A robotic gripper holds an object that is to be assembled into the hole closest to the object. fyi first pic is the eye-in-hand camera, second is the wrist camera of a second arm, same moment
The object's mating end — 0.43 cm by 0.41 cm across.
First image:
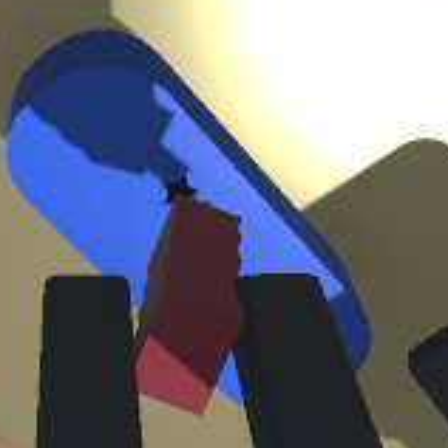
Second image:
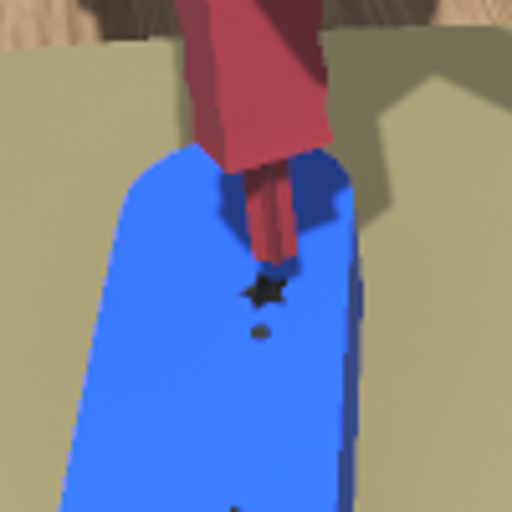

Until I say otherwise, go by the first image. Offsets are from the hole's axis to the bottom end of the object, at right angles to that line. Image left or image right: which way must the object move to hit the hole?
Image left
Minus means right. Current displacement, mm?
-1.9 mm
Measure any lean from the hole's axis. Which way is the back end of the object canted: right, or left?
It's canted left.
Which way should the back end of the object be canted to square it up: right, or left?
It should be canted right.
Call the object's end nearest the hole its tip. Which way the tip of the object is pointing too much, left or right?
It points too much to the right.
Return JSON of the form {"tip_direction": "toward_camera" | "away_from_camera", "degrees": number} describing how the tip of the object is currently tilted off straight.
{"tip_direction": "away_from_camera", "degrees": 11}
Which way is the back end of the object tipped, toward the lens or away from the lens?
Toward the lens
